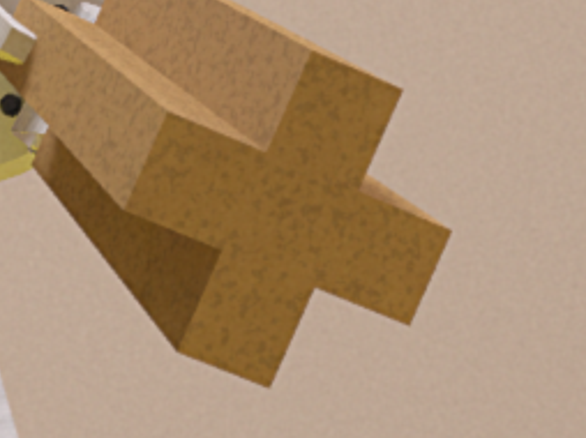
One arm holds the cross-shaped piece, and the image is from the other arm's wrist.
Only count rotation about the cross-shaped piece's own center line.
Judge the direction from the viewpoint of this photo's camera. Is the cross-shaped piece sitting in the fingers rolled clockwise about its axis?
no
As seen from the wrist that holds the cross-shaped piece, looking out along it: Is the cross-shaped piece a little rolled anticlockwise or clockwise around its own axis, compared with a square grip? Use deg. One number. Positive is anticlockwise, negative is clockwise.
-5.9
